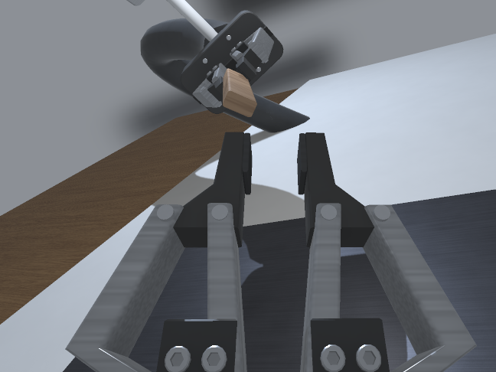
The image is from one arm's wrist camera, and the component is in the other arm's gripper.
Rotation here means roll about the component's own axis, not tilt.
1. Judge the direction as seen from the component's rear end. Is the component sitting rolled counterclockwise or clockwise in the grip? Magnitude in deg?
clockwise, 22°
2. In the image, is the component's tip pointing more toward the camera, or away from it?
toward
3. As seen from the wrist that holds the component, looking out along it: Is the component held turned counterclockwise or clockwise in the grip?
clockwise
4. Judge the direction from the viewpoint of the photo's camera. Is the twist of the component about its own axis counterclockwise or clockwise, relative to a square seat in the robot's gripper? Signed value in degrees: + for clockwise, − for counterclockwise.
-22
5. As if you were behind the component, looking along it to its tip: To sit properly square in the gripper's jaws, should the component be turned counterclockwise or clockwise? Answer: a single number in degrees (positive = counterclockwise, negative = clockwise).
+22
